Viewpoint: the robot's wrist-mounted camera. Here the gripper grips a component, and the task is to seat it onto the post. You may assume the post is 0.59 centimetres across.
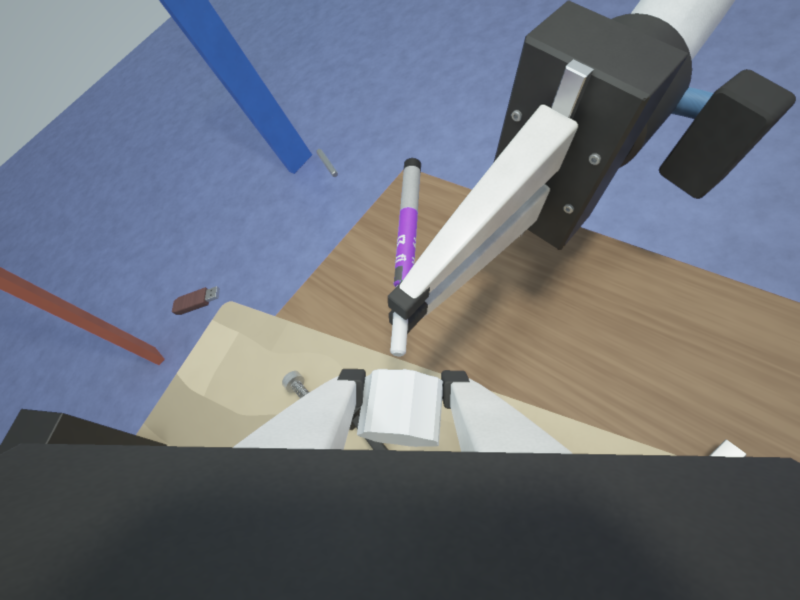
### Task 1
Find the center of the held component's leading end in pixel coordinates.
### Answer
(405, 380)
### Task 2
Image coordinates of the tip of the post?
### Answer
(397, 354)
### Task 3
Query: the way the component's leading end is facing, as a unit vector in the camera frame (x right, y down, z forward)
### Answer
[0.12, -0.90, 0.42]
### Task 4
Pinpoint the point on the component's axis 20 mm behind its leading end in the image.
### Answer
(398, 436)
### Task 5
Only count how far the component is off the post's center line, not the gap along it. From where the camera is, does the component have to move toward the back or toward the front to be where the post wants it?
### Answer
back
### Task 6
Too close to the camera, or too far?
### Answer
Too close.
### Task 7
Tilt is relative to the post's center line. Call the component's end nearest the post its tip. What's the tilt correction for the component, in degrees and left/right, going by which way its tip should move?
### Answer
3° left
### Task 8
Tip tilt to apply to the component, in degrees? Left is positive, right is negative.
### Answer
+3°
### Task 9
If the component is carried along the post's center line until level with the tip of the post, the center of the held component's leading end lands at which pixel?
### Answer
(407, 352)
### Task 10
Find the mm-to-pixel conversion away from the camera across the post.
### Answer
0.9
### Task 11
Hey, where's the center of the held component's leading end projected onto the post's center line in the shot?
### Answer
(395, 382)
